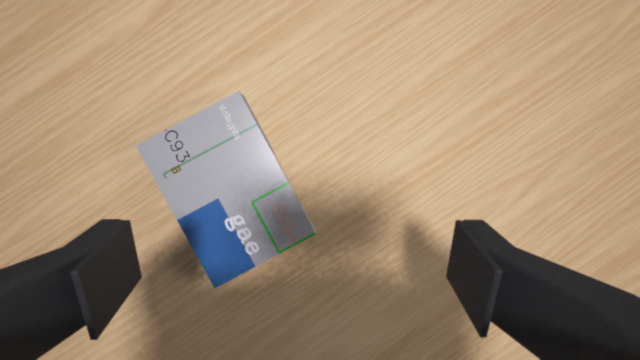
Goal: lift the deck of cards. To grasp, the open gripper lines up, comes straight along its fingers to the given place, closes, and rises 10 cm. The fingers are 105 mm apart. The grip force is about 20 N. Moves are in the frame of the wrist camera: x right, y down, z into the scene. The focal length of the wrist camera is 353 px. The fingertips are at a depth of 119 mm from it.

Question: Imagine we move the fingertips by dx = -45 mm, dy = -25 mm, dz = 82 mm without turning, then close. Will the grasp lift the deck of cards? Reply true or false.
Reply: false

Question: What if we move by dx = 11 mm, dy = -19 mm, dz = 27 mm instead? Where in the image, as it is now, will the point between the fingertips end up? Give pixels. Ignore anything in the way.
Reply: (327, 189)
